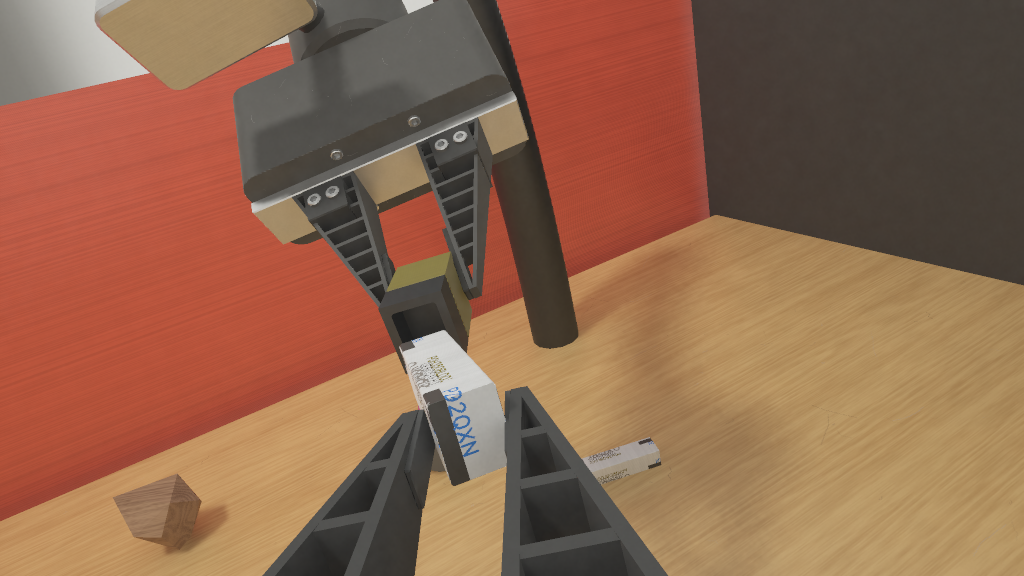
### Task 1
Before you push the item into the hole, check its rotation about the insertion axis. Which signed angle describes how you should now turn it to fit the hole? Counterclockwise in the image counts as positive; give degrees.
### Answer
+3°
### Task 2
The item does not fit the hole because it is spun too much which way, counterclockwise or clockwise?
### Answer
clockwise
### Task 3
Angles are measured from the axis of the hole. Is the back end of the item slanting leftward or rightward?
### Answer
It slants rightward.
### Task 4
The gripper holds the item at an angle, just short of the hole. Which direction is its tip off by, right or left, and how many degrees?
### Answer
Left, 10 degrees
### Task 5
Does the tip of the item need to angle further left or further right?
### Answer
Further right
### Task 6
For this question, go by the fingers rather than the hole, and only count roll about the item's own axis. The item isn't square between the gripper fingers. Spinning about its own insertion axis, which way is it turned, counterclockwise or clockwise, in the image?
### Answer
counterclockwise
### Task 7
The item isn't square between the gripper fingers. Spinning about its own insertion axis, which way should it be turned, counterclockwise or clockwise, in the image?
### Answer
clockwise
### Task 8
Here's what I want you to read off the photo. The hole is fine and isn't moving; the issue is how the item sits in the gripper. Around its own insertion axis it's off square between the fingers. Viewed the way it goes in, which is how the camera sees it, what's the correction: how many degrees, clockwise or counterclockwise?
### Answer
2 degrees clockwise
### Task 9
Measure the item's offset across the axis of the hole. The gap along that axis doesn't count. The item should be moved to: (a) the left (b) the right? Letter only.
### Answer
a
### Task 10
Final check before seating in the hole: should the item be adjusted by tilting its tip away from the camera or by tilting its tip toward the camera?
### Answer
It should be adjusted by tilting its tip 19° toward the camera.
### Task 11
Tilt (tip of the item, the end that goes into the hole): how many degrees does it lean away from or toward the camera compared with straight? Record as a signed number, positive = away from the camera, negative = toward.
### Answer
19°
